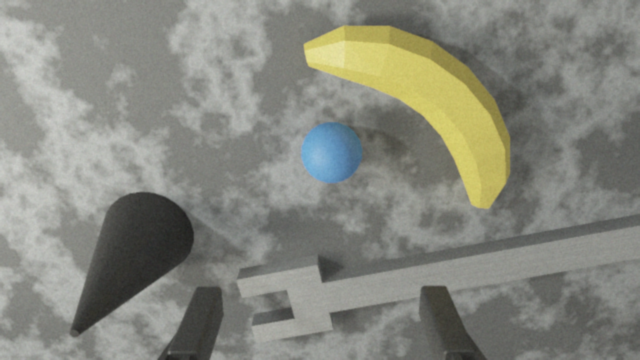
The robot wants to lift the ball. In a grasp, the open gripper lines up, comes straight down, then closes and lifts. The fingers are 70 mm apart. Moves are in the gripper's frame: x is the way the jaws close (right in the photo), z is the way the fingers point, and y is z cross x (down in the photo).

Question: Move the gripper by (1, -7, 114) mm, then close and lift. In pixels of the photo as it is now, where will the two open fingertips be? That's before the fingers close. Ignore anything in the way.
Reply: (262, 173) and (382, 173)

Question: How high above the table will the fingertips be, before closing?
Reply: 7 mm

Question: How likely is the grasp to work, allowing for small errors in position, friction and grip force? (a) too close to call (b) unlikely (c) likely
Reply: a

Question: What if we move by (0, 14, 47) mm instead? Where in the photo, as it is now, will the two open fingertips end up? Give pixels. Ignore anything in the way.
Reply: (245, 266) and (396, 265)

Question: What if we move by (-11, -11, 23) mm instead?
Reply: (204, 241) and (381, 240)
